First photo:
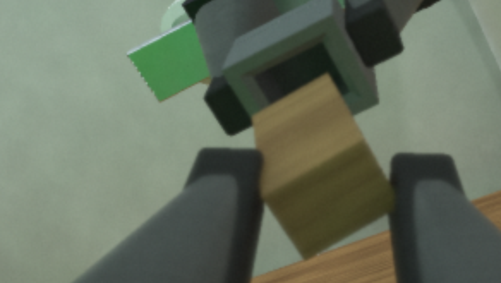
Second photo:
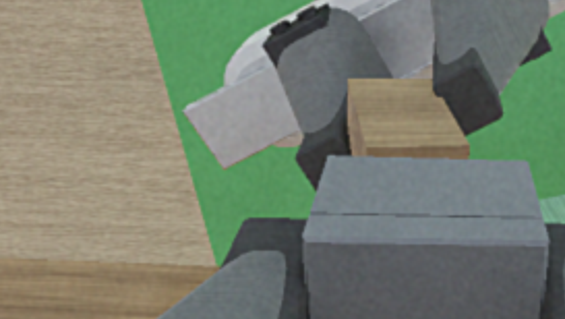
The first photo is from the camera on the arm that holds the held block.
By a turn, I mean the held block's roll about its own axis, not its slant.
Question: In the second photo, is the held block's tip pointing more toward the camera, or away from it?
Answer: toward
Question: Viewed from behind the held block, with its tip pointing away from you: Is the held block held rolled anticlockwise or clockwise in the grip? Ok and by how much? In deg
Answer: 31° anticlockwise
